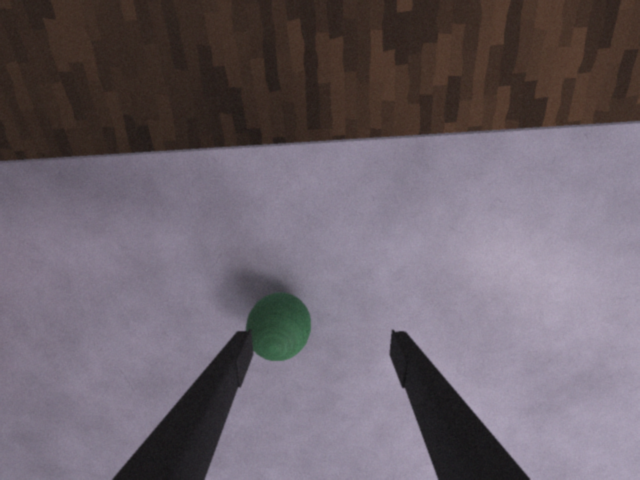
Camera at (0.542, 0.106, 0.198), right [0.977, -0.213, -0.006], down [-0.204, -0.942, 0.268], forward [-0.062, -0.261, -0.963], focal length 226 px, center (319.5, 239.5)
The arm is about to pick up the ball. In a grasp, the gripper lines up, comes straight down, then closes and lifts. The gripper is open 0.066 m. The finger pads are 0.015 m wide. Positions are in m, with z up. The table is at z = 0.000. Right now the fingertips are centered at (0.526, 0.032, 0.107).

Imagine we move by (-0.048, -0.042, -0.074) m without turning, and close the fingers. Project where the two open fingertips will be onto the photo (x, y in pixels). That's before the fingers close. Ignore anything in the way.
(238, 331) and (315, 331)

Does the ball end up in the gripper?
Yes.

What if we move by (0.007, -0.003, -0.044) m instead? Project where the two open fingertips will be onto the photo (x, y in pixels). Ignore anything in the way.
(282, 296) and (381, 296)

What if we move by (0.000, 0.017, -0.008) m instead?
(247, 302) and (381, 302)

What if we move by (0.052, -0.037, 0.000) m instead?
(371, 383) and (501, 383)

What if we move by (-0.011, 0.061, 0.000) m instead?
(183, 225) and (343, 225)
